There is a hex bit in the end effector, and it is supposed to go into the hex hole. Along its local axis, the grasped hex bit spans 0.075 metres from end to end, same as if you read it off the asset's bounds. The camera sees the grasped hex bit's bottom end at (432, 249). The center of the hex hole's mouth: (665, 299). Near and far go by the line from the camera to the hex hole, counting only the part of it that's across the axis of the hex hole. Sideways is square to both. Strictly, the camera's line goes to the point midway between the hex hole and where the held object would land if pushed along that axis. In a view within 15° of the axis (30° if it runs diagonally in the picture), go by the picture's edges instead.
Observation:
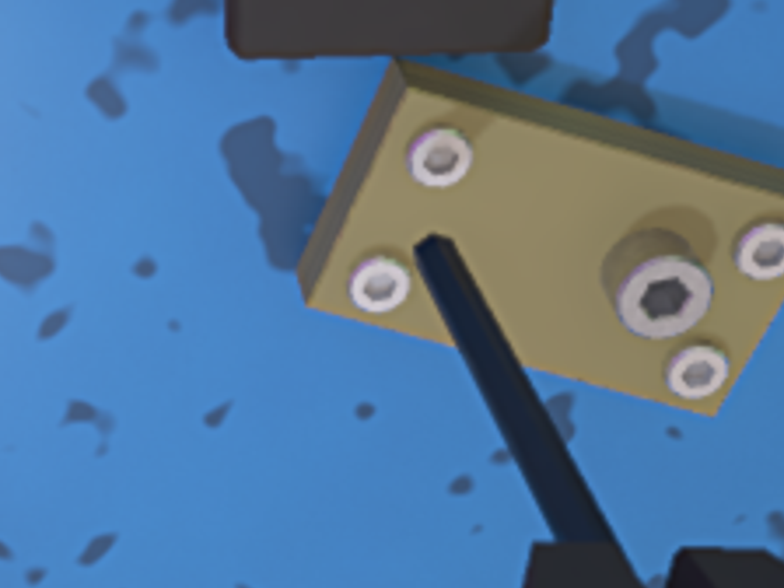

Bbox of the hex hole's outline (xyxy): [641, 279, 689, 319]
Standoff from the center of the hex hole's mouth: 5.8 mm
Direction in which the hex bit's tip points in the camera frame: [-0.05, -0.53, 0.85]
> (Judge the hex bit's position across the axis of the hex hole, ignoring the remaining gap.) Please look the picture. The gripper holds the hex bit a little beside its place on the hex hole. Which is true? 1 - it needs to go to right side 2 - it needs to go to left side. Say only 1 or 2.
1
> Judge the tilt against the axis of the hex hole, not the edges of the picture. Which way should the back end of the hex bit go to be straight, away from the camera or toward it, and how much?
Toward the camera, 3 degrees.
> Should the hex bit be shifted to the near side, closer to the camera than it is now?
No
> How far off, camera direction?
20.4 mm too close to the camera.
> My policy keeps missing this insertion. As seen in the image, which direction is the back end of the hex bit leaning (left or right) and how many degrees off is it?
Right, 3 degrees
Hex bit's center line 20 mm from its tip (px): (494, 367)
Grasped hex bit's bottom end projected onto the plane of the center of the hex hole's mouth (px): (420, 220)
